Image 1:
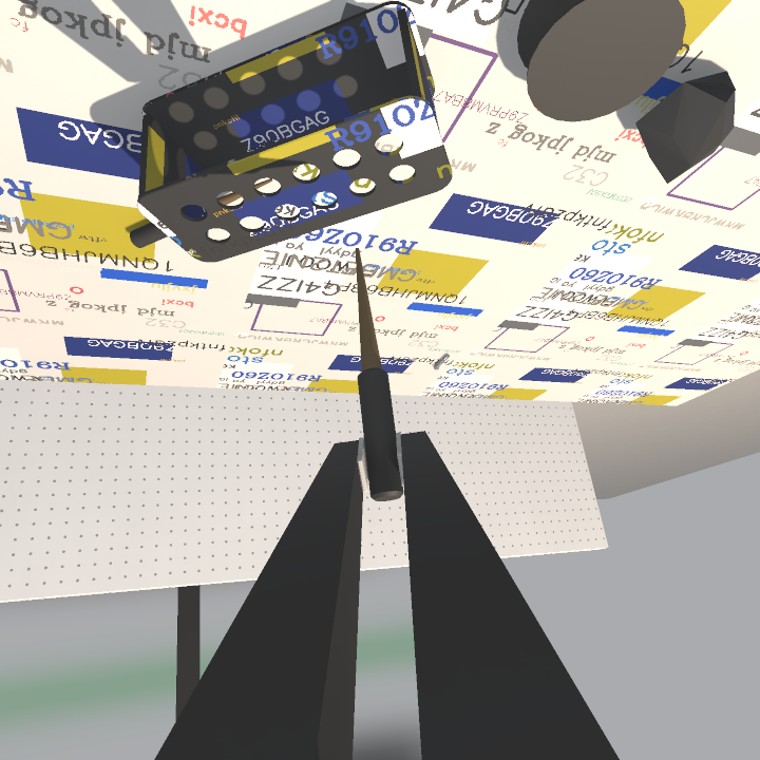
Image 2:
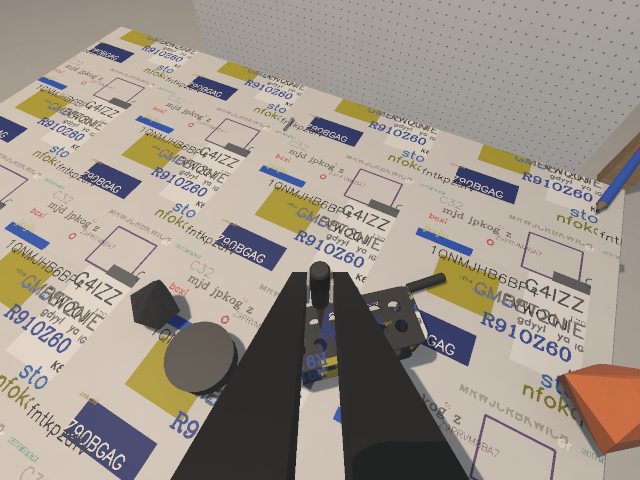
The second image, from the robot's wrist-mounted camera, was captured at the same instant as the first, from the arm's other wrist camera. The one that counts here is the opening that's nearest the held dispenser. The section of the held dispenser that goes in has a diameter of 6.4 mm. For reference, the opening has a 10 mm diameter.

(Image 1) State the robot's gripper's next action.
It's lined up and straight, so slide it straight in.
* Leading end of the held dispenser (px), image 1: (357,249)
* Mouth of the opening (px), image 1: (346,159)
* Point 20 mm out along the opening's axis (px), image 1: (352,205)
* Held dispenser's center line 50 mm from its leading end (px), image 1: (374,388)
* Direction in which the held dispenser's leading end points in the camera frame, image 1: [-0.12, -0.92, 0.37]
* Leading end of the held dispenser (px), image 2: (320,328)
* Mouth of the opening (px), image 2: (320,345)
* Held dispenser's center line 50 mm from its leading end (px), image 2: (320,298)
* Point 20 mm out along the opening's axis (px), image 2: (320,337)
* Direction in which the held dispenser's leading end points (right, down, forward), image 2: [0.00, 0.53, 0.85]
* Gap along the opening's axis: 37.1 mm
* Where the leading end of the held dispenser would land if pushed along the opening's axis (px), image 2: (320,343)
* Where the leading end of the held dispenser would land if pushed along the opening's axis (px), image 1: (347,162)
